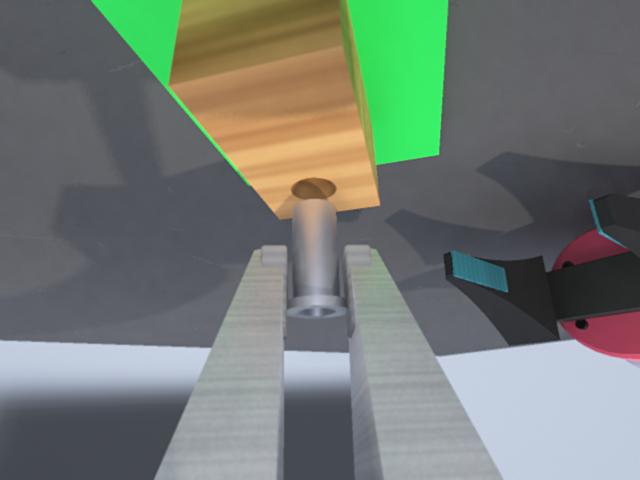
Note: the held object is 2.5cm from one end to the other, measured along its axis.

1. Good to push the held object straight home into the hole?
No. Shift the held object 0.22 cm towards the camera. Then slide it straight in.

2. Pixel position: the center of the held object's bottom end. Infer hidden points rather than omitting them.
[314, 209]

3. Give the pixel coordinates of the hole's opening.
[313, 189]

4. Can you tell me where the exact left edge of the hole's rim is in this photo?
[291, 190]

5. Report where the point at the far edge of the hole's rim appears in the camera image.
[314, 200]

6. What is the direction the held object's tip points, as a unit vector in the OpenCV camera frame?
[-0.03, -0.92, 0.38]

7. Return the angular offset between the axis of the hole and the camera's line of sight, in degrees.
60

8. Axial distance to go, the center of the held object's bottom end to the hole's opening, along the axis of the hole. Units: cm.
0.42 cm

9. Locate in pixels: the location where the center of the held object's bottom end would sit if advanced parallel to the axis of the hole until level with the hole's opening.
[313, 194]
